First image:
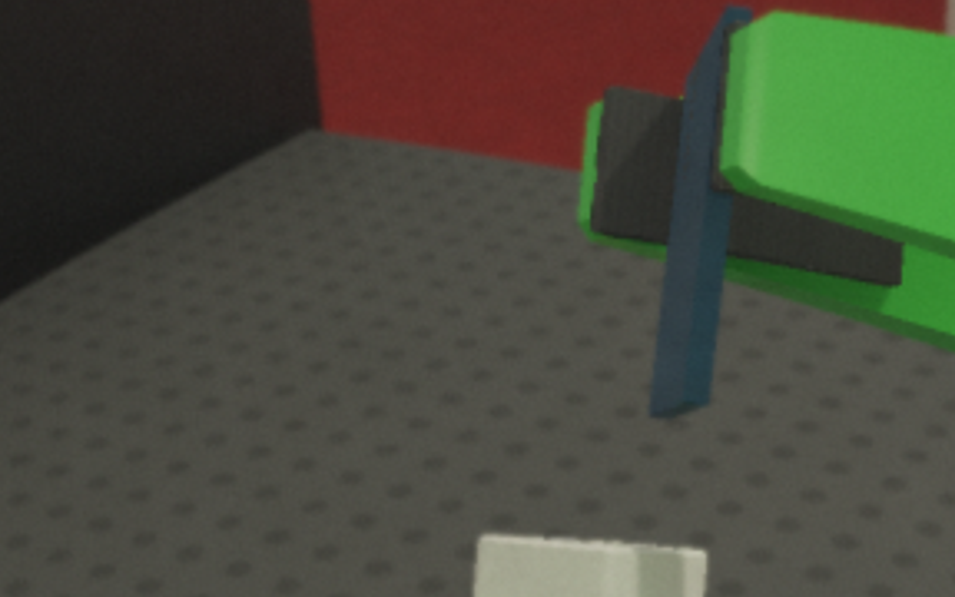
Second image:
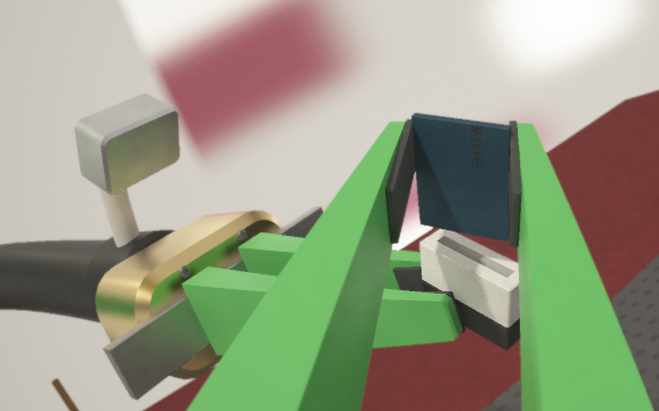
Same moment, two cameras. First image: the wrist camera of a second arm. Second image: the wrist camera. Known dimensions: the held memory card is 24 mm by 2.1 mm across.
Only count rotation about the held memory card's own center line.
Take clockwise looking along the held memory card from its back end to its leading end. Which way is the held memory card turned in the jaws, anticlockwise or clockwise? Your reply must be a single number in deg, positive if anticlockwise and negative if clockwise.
-17
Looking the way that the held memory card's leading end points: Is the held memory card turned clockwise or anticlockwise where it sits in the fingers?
clockwise
